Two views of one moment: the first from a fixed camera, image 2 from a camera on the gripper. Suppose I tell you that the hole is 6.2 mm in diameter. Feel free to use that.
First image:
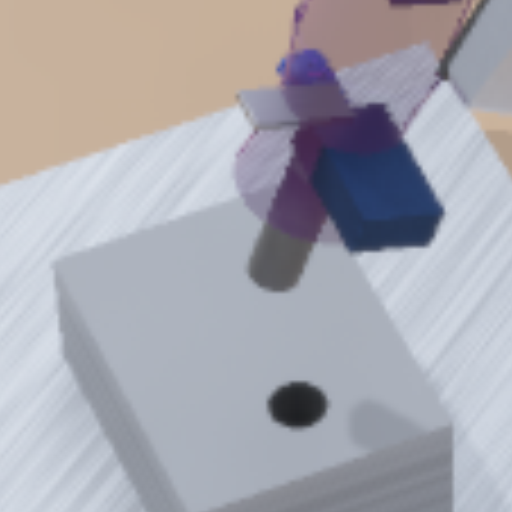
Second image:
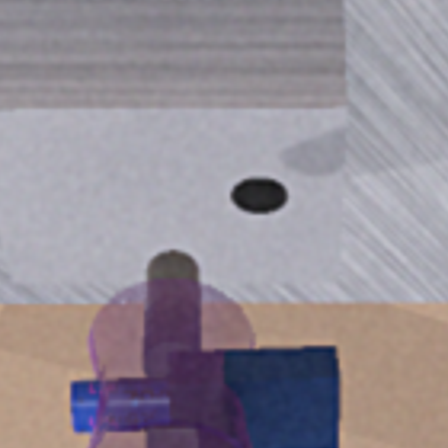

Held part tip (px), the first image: (272, 273)
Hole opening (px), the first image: (297, 405)
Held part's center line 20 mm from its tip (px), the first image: (330, 137)
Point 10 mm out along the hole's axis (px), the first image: (295, 344)
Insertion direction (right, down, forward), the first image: [0.06, 0.56, 0.83]
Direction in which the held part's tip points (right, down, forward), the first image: [-0.27, 0.60, 0.75]
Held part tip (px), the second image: (173, 271)
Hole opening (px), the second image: (259, 196)
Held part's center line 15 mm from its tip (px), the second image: (171, 359)
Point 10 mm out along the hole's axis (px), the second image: (259, 269)
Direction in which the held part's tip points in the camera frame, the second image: [-0.05, -0.64, 0.76]
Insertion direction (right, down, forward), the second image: [0.00, -0.86, 0.51]
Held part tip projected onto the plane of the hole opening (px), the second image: (177, 188)
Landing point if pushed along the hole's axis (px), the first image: (275, 342)

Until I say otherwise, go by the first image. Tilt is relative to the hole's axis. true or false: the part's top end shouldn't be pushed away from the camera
true

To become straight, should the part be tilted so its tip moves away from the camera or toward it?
It should be tilted so its tip moves away from the camera.

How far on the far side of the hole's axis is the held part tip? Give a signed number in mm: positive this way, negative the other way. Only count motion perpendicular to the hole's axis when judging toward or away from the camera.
8.8

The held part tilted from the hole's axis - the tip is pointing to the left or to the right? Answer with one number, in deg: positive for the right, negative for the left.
-19

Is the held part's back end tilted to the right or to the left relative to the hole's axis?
Right

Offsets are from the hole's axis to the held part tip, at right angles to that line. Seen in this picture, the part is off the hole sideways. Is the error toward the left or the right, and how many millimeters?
Toward the left, 2.1 mm

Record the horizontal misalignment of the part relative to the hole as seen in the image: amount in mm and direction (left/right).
2.1 mm left

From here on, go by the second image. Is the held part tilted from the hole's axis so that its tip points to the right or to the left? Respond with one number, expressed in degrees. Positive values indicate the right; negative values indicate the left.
-2

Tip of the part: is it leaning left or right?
Left.

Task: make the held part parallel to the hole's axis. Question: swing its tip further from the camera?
No

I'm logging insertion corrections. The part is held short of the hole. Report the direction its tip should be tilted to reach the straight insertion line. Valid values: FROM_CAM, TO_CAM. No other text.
TO_CAM
